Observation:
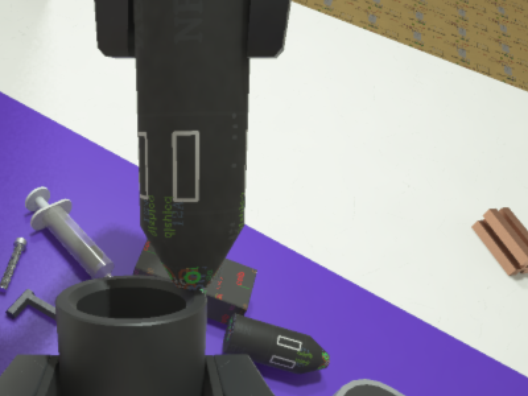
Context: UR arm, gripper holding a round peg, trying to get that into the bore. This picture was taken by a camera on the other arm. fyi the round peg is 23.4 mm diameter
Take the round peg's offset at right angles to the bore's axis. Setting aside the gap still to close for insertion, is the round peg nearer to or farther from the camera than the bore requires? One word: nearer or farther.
farther
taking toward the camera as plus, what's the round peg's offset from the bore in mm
-7.8 mm
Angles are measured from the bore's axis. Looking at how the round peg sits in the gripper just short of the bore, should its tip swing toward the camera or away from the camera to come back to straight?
Its tip should swing 2° away from the camera.
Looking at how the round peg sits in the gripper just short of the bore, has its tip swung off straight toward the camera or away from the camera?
Its tip has swung 2° toward the camera.
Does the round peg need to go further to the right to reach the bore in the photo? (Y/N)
N
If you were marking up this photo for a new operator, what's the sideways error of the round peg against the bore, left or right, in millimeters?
Right, 13.7 mm
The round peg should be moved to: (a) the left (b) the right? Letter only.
a
